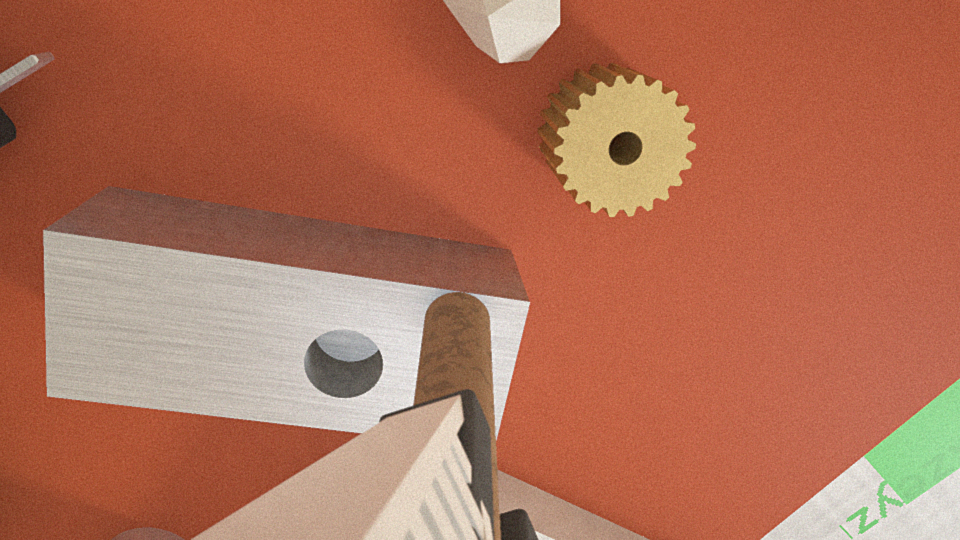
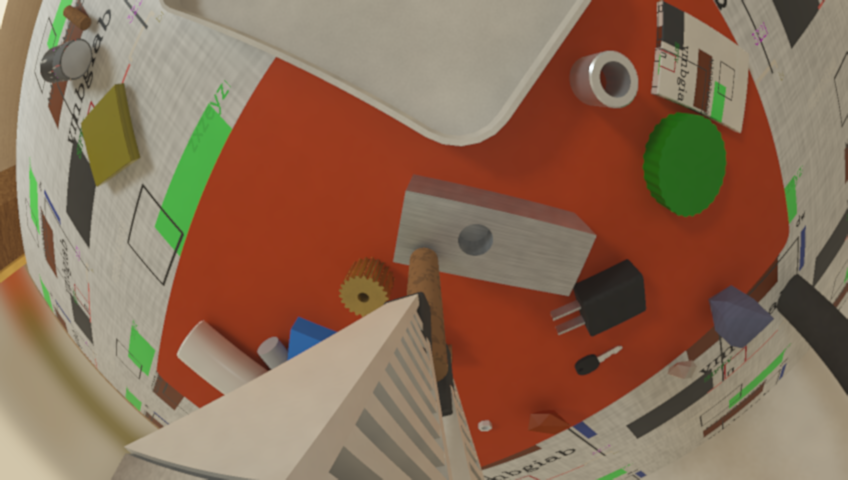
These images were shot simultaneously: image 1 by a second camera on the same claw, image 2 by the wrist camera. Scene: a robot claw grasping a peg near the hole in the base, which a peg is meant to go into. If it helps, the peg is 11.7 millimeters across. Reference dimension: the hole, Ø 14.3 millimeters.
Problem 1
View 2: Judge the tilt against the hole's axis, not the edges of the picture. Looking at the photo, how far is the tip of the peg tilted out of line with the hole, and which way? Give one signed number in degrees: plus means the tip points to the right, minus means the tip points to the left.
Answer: -4.4°
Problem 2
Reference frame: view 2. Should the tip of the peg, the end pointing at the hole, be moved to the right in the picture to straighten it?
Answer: Yes
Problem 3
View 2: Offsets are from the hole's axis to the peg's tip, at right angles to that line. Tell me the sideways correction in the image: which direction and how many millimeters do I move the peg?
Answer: Right, 21.0 mm
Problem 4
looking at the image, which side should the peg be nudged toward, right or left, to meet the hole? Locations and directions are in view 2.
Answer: right
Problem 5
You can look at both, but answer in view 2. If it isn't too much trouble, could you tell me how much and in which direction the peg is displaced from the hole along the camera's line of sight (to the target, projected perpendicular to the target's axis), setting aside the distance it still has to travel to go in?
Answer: 8.1 mm away from the camera
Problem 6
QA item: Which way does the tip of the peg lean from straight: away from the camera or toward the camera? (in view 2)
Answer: The tip leans 1.6° away from the camera.
